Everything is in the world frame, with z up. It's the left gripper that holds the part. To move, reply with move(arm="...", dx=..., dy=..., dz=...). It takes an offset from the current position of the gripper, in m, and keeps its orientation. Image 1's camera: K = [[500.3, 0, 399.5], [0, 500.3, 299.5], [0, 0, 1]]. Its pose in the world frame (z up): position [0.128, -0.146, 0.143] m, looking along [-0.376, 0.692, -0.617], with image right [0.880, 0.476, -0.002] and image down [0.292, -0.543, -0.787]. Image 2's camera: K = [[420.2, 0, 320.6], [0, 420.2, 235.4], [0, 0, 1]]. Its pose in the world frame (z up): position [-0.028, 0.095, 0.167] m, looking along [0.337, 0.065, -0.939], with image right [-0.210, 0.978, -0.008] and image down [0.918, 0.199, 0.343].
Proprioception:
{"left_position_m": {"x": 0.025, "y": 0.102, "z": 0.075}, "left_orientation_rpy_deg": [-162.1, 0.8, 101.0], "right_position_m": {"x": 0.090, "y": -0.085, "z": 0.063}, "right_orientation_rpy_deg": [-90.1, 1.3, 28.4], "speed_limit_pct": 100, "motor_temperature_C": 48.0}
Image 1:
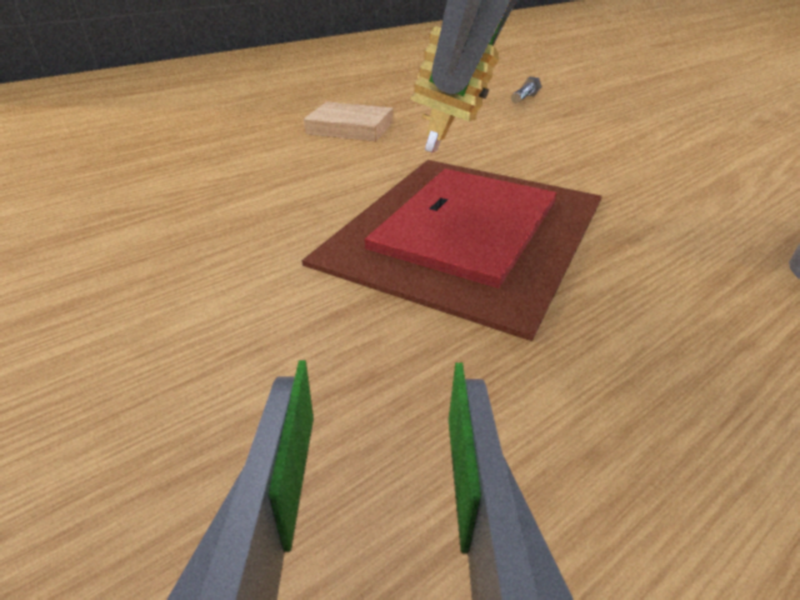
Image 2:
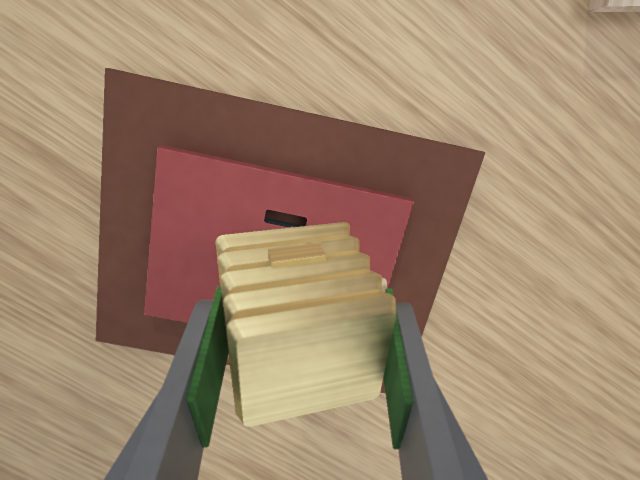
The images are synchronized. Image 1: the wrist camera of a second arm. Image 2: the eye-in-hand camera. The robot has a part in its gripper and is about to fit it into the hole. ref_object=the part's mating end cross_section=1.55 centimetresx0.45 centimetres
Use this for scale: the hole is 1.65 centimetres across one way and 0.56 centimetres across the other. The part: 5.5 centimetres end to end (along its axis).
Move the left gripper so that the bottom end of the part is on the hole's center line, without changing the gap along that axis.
move(arm="left", dx=0.005, dy=0.003, dz=0.000)
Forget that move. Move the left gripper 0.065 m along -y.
move(arm="left", dx=0.000, dy=-0.065, dz=0.000)
